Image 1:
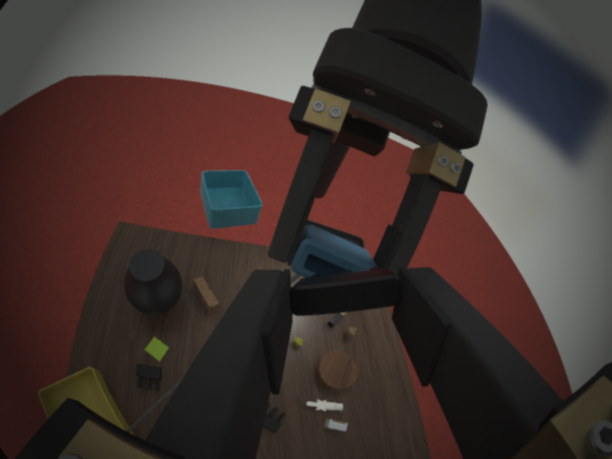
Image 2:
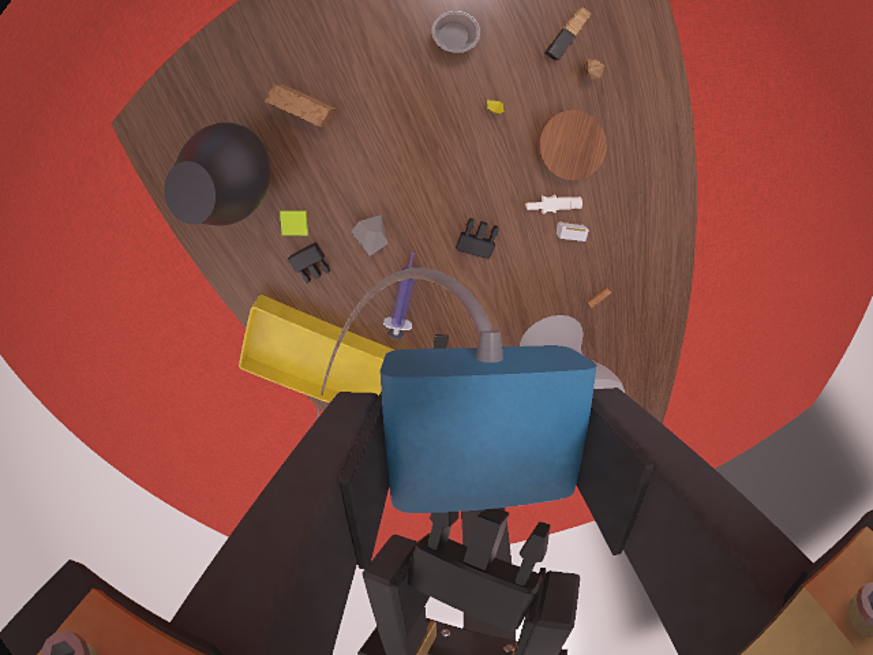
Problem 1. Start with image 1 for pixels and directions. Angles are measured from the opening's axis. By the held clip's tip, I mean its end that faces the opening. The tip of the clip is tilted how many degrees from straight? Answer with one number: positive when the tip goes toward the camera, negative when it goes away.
-15°

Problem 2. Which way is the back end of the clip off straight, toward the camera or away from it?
Toward the camera, by 15°.

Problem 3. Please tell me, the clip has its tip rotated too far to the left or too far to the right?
Too far to the right.

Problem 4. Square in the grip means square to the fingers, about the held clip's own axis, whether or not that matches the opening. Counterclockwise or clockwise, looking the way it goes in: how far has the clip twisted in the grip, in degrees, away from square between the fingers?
counterclockwise, 7 degrees

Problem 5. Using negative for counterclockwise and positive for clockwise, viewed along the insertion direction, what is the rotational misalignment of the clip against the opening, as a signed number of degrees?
-33°

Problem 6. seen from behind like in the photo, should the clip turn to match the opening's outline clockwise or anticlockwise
clockwise

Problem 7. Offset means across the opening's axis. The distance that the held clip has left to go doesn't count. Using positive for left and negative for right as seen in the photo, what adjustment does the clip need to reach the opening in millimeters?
+3.8 mm

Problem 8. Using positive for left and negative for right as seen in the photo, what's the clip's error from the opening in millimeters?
-3.8 mm
